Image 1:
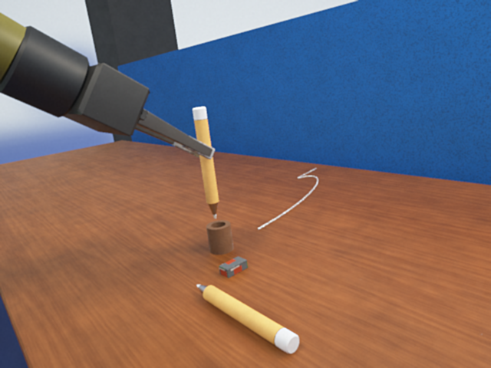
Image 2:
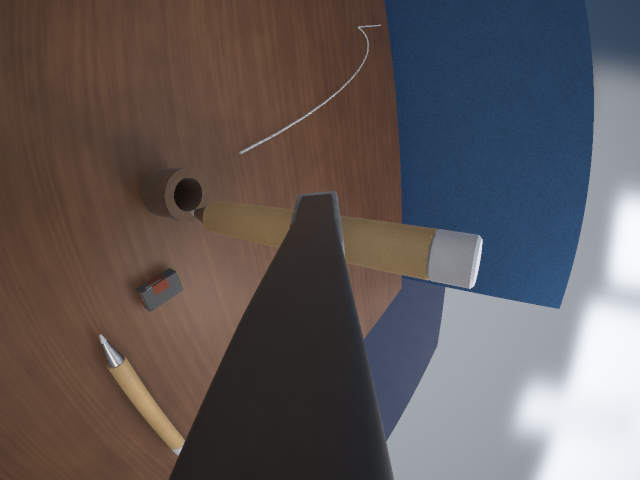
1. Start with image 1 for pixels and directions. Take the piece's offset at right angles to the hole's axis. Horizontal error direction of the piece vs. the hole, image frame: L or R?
L

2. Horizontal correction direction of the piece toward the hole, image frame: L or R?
R

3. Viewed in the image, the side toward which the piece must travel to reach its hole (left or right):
Right

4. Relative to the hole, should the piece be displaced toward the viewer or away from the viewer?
Away from the viewer
